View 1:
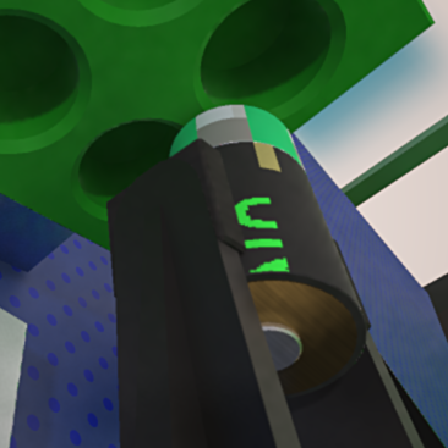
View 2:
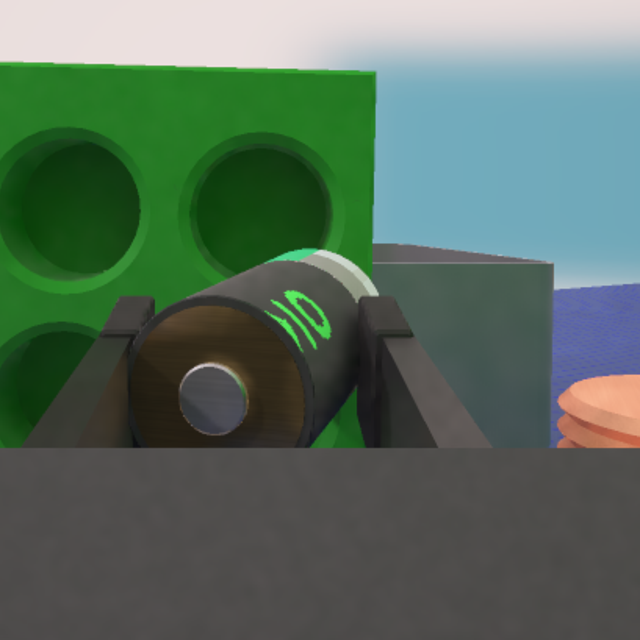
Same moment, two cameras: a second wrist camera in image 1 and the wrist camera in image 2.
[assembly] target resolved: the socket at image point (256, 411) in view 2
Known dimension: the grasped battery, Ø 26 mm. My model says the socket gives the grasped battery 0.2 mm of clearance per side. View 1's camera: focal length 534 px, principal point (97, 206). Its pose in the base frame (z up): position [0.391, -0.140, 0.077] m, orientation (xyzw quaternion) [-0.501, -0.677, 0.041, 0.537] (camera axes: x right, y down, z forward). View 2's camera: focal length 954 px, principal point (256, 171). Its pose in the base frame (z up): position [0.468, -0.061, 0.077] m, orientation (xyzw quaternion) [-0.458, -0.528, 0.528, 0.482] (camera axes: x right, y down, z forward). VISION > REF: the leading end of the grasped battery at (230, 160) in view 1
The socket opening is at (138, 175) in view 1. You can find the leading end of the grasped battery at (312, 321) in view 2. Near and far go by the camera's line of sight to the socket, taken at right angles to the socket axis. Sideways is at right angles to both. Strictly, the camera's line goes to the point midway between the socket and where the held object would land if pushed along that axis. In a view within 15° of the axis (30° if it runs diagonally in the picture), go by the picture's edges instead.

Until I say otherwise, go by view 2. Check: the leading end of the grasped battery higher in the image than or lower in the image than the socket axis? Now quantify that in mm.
16.7 mm higher

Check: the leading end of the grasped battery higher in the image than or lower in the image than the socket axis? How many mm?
16.7 mm higher

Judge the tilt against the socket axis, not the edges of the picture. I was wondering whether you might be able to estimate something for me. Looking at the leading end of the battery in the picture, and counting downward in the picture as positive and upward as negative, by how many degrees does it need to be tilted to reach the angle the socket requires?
+4°

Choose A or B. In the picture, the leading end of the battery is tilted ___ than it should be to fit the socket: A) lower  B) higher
B

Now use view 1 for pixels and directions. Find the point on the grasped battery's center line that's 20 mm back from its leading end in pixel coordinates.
(240, 215)

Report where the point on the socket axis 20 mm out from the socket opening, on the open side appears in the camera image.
(160, 241)

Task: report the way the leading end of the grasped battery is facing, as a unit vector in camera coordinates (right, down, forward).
[0.11, -0.57, 0.81]

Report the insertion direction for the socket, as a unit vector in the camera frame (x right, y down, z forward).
[-0.16, -0.69, 0.71]

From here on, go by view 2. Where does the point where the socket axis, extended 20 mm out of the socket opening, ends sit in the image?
(256, 439)

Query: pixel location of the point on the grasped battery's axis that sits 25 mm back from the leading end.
(272, 353)

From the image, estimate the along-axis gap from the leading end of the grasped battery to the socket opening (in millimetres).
4.8

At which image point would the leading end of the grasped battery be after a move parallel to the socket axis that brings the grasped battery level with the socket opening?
(311, 318)

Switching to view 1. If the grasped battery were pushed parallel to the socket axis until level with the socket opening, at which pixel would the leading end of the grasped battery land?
(223, 146)

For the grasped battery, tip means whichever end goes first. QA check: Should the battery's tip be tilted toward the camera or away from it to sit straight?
The tip should be tilted 15° toward the camera.

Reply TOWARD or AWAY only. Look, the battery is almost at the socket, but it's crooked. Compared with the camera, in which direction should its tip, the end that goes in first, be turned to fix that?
TOWARD
